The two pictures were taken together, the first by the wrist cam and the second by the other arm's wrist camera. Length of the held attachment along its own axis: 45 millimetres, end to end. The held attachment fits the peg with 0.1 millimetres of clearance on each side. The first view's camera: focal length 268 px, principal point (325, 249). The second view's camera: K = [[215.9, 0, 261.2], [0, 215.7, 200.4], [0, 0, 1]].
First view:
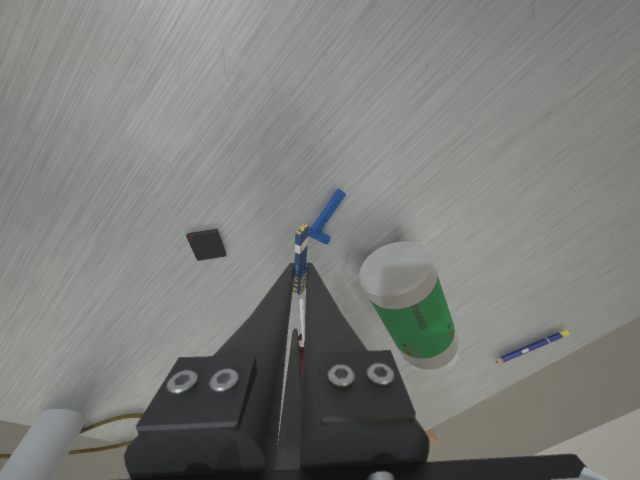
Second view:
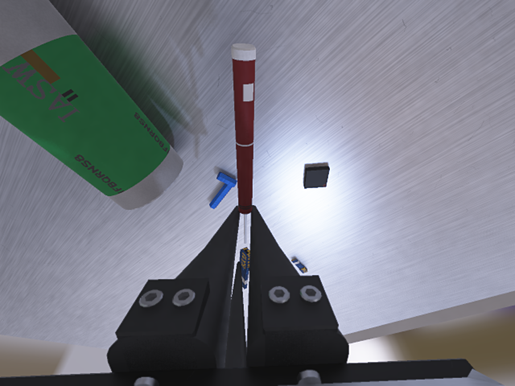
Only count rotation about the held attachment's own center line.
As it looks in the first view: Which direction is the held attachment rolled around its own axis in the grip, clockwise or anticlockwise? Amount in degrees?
27° clockwise
